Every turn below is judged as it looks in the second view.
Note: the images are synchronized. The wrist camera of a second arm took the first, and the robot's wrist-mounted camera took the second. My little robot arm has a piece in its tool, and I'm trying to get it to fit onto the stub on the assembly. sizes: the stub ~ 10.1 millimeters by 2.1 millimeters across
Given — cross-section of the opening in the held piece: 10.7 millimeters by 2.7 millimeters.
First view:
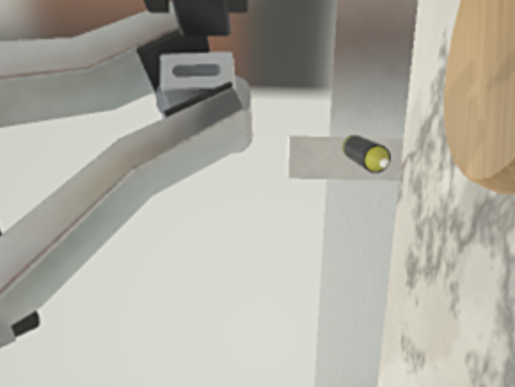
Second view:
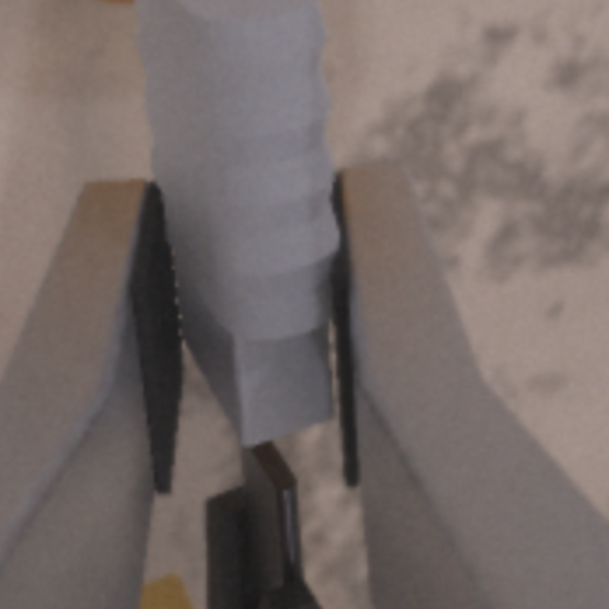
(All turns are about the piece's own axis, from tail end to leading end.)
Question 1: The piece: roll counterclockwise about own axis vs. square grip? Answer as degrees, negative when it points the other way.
+22
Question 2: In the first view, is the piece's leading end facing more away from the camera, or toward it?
toward
